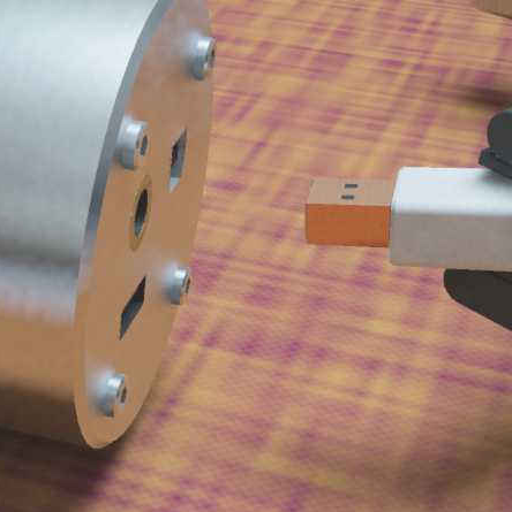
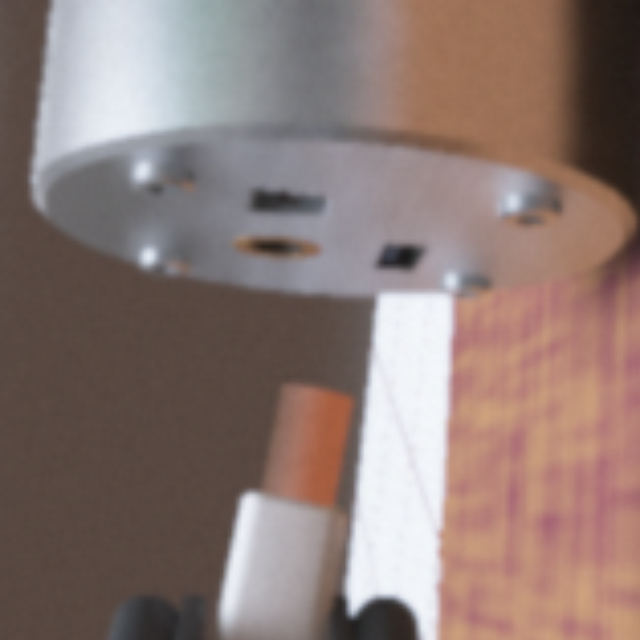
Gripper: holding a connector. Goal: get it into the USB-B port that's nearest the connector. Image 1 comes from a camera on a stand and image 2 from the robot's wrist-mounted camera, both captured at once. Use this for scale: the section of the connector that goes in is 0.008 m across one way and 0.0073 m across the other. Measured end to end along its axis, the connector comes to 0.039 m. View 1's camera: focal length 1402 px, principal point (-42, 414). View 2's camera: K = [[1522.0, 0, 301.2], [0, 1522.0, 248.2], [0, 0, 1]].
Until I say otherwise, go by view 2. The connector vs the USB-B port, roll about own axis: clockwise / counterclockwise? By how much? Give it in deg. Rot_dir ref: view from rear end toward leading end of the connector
Counterclockwise, 5 degrees
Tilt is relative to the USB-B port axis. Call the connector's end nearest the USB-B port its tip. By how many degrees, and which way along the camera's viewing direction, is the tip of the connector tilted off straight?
2° away from the camera
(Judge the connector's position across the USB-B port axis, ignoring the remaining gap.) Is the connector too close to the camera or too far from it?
Too far
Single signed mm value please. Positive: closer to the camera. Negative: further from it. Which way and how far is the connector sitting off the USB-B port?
-1.0
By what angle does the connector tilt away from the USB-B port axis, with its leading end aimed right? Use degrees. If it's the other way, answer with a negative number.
7
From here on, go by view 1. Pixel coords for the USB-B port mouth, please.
(177, 161)
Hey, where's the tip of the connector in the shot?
(308, 213)
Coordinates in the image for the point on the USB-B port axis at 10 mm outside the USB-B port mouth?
(243, 171)
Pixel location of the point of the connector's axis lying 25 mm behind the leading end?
(491, 219)
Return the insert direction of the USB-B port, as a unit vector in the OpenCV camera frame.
[-0.93, -0.21, 0.32]
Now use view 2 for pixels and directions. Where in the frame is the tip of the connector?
(318, 394)
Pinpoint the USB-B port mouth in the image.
(289, 203)
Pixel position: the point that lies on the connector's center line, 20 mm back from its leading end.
(281, 586)
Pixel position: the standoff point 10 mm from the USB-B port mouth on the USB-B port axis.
(282, 294)
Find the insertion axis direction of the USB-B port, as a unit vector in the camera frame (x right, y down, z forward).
[0.06, -0.97, 0.25]
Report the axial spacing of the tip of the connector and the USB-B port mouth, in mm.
20.3 mm
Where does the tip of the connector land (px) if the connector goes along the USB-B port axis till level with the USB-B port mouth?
(329, 208)
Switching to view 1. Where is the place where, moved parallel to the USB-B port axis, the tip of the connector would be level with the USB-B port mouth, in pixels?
(173, 190)
